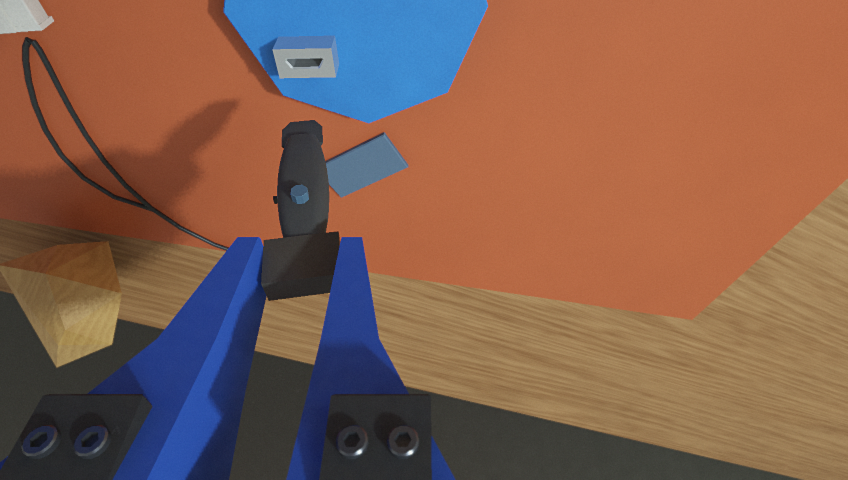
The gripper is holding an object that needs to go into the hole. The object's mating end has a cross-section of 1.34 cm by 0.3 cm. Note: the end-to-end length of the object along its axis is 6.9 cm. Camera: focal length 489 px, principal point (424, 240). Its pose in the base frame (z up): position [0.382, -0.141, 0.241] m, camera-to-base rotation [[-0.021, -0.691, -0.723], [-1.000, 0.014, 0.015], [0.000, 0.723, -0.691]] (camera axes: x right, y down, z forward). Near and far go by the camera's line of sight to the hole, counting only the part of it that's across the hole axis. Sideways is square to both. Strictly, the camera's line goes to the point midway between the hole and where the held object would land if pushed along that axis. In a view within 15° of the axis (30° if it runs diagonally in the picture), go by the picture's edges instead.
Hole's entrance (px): (304, 63)
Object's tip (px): (302, 123)
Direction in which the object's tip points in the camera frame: [-0.16, -0.77, 0.62]
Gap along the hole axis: 33.0 mm
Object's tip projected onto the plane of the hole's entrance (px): (317, 76)
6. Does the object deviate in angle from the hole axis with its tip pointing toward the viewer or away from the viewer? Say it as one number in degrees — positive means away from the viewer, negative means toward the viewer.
0
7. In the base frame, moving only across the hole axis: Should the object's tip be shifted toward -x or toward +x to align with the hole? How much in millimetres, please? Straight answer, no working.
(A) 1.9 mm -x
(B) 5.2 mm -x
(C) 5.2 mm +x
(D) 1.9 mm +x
C
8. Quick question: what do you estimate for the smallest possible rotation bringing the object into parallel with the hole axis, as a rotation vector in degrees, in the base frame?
[-9, 5, 0]
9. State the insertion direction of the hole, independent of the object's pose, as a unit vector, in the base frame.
[0.00, 0.00, -1.00]
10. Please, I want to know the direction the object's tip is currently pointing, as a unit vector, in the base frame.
[0.08, 0.16, -0.98]
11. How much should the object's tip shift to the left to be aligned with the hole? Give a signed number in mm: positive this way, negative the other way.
5.8
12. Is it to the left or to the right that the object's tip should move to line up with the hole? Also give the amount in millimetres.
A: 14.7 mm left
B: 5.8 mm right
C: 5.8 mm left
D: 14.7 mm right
C
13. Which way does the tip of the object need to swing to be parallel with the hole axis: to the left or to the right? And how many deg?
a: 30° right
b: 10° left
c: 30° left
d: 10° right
d
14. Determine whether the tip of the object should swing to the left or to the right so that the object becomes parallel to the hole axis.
Right
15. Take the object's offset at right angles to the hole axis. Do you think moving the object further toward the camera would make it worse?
No
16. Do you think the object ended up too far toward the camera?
No
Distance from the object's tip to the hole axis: 6.5 mm
